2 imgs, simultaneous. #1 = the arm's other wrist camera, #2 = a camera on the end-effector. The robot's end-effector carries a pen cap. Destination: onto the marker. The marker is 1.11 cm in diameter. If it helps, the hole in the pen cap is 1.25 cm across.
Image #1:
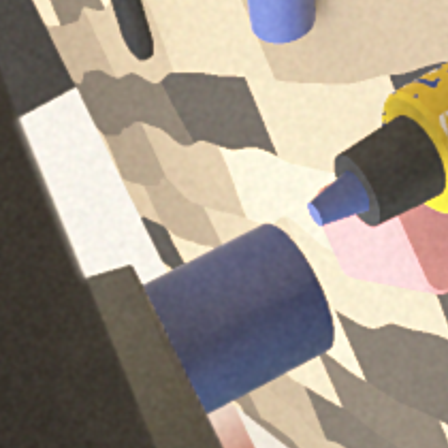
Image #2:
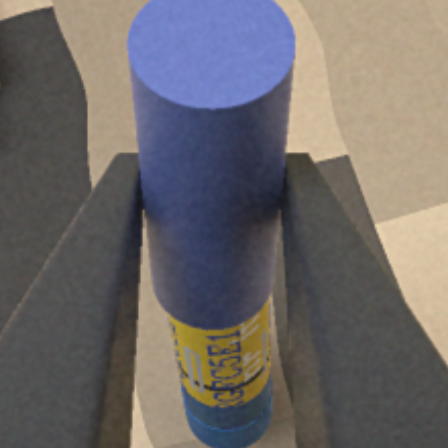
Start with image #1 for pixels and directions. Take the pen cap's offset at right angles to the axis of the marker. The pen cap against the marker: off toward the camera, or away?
toward the camera
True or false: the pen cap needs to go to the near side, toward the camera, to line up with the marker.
False
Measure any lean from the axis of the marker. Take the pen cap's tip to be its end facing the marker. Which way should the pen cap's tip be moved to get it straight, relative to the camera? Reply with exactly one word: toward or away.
toward
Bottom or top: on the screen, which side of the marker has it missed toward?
bottom
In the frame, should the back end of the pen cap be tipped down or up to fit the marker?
down
